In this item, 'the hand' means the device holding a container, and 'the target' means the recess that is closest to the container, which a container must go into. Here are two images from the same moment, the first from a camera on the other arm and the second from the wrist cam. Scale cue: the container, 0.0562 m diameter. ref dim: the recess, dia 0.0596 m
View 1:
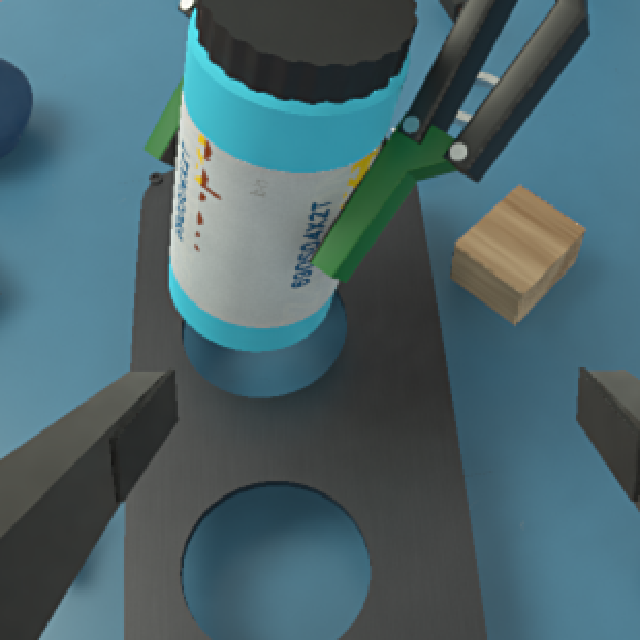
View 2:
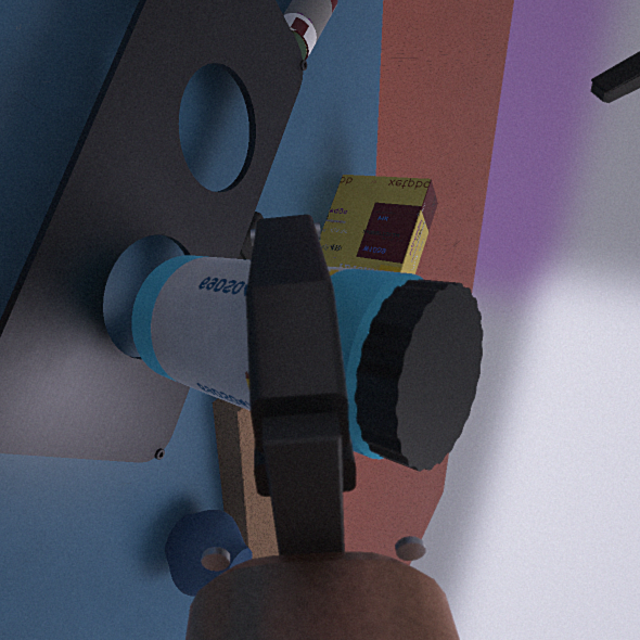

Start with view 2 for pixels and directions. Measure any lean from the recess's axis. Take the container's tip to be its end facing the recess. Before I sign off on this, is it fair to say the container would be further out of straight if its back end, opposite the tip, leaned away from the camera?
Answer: No

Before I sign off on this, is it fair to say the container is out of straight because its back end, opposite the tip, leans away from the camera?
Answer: No

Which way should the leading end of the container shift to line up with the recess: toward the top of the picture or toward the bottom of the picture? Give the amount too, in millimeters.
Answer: Up, 5 mm

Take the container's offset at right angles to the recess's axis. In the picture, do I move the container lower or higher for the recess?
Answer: Move it higher in the picture.

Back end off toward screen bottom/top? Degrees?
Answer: Toward screen top, 2°

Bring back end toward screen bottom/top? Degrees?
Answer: Toward screen bottom, 2°

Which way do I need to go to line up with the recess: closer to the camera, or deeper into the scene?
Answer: Closer to the camera.

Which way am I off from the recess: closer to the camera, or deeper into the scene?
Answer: Deeper into the scene.

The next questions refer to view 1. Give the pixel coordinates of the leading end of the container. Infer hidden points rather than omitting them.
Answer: [250, 283]

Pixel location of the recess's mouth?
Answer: [263, 323]

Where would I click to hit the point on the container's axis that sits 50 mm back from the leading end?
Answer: [269, 188]

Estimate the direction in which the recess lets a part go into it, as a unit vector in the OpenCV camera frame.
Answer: [0.00, 0.55, 0.84]

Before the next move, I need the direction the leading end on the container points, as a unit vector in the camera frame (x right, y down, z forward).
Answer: [-0.20, 0.55, 0.81]

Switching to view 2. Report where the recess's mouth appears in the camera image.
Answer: [155, 298]

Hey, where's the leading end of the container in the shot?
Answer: [184, 317]

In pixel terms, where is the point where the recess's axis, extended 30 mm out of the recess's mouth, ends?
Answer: [203, 310]

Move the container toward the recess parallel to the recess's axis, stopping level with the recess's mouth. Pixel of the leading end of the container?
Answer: [156, 309]

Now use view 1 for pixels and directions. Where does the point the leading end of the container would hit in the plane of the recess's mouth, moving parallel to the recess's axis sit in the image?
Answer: [255, 313]

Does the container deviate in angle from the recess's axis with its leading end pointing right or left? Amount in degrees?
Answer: Left, 12 degrees

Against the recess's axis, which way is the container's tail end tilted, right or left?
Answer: Right
